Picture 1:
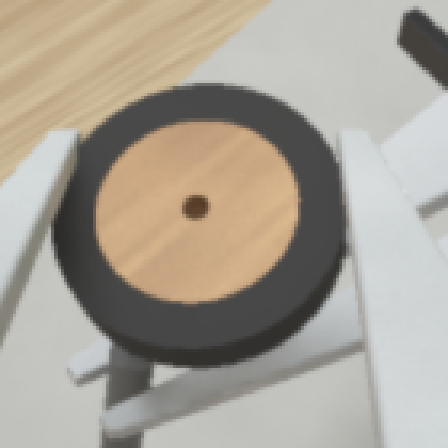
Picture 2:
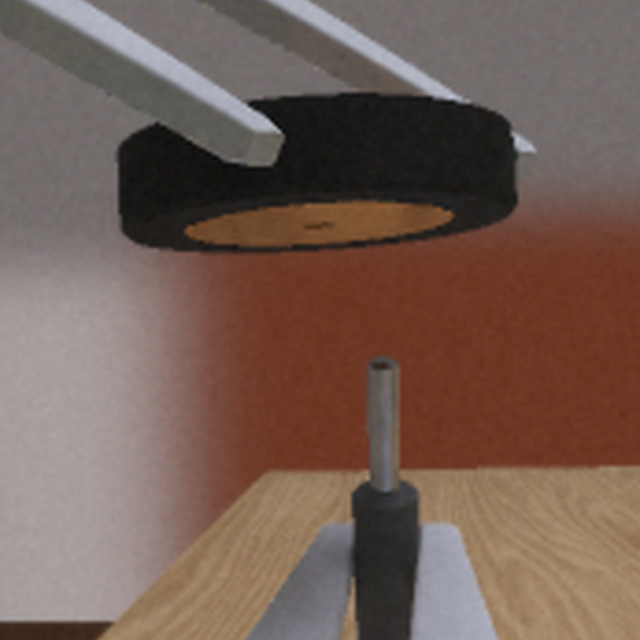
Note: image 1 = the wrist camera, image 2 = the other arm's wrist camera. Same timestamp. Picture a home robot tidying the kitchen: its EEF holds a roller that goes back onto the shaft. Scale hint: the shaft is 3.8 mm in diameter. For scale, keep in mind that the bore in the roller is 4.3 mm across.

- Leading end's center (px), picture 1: [204, 236]
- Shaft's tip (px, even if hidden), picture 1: [141, 290]
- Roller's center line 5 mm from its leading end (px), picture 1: [200, 221]
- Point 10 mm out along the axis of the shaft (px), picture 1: [146, 252]
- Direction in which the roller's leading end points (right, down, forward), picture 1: [0.09, 0.55, 0.83]
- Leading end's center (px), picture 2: [319, 225]
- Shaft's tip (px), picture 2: [383, 359]
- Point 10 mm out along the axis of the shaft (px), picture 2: [382, 280]
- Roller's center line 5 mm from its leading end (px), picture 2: [317, 182]
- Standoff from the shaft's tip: 0.0180 m
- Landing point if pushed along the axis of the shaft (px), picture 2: [323, 375]
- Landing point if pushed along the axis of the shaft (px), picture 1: [191, 306]

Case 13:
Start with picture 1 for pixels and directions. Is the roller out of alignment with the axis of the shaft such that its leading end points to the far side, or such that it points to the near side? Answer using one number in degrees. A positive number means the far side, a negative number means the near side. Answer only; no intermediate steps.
17

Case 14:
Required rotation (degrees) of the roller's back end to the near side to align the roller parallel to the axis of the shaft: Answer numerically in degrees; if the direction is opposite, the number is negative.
-17

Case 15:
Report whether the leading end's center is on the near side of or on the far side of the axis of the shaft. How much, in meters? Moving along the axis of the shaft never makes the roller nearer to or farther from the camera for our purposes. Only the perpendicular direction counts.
0.0015 m to the near side

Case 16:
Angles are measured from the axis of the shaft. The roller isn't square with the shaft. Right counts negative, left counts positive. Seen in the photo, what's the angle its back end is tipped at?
14°

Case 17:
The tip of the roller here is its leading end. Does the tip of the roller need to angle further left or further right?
Further left
